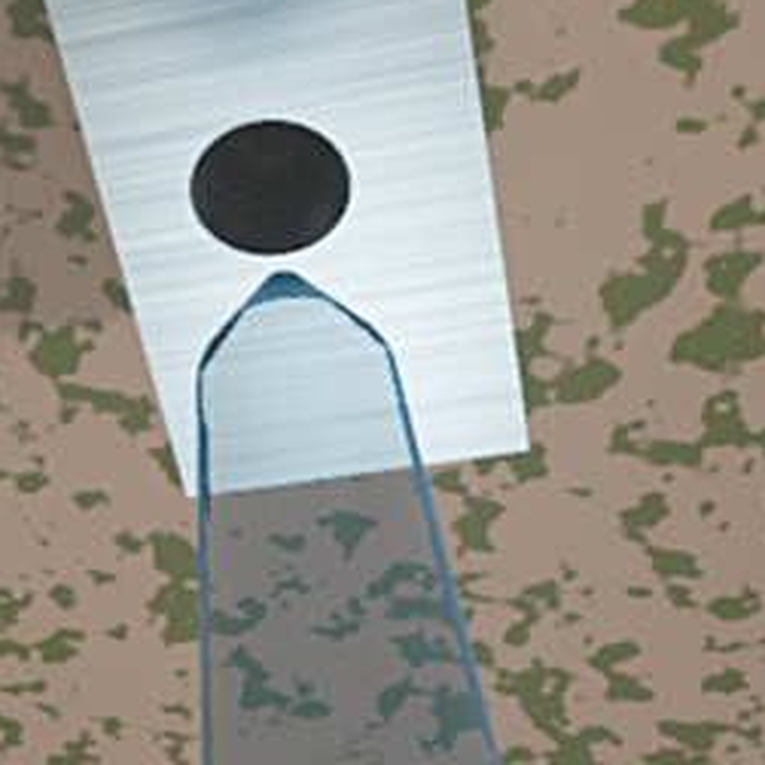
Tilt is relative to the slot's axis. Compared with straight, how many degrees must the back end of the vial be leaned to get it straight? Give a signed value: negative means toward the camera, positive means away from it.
+5°
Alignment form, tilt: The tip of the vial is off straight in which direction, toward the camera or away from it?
The tip is off straight by 5° away from the camera.
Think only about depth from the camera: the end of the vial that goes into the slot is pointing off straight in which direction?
Away from the camera
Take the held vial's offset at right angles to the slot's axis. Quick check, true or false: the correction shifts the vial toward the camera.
False
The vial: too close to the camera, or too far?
Too close
